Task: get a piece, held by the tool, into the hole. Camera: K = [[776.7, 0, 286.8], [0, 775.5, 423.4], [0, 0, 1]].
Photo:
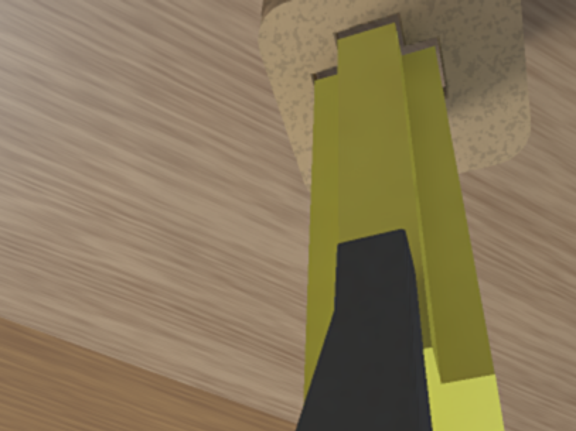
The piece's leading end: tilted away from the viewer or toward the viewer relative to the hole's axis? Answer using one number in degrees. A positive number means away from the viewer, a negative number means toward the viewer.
0
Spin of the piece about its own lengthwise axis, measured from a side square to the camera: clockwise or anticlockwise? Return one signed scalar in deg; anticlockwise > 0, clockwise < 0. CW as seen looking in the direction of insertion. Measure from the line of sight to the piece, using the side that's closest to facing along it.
+8
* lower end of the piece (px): [379, 90]
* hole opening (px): [380, 85]
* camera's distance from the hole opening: 22.5 cm
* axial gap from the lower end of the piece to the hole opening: 3 mm
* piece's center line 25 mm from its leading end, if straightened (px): [383, 141]
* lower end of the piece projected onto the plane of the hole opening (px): [379, 83]
